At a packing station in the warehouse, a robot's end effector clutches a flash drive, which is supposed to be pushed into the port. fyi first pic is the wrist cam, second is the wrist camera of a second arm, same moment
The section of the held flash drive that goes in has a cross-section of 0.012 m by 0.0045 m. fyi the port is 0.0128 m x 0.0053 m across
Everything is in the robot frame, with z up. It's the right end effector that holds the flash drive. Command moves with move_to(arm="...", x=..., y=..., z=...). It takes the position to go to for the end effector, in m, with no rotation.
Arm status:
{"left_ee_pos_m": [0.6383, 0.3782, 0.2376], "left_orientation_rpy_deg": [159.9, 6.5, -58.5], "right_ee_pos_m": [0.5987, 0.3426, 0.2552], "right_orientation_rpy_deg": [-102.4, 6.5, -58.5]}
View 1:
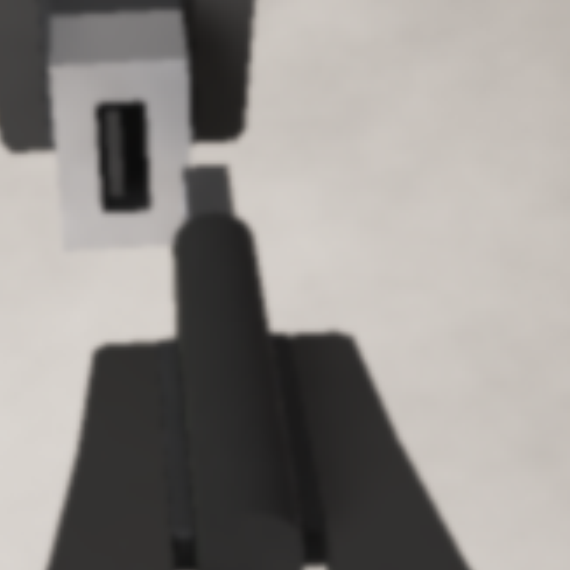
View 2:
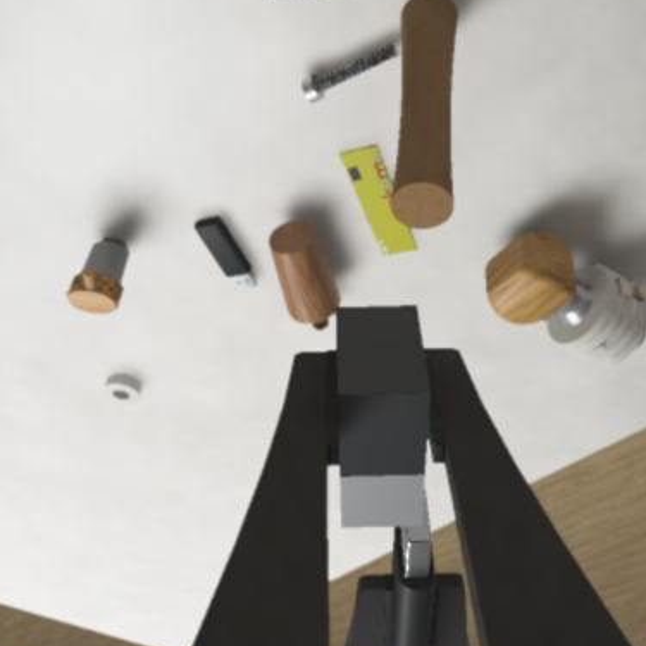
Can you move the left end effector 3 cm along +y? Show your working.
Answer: Now at [0.6383, 0.3782, 0.2376]
Move by [0.0000, 0.0300, 0.0000]
x: 0.6383 + 0.0000 = 0.6383
y: 0.3782 + 0.0300 = 0.4082
z: 0.2376 + 0.0000 = 0.2376
Answer: move_to(arm="left", x=0.6383, y=0.4082, z=0.2376)
